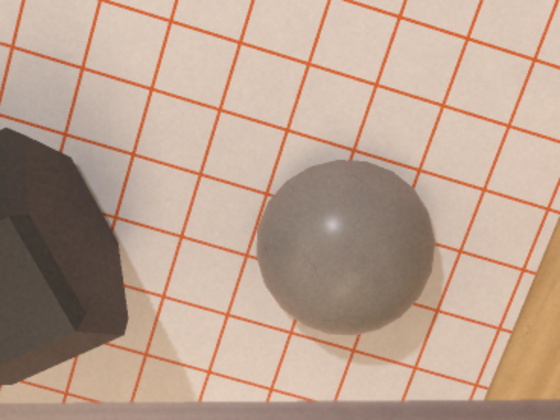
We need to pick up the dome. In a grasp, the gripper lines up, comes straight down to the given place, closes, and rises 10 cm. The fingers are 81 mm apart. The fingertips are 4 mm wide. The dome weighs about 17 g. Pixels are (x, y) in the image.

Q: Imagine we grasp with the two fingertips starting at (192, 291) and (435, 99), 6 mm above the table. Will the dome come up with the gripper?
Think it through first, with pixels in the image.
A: Way in: clear.
The fingers overlap it by 12 mm from their tips.
They meet a corner or a slope.
That's too steep for friction to hold.
Answer: No.
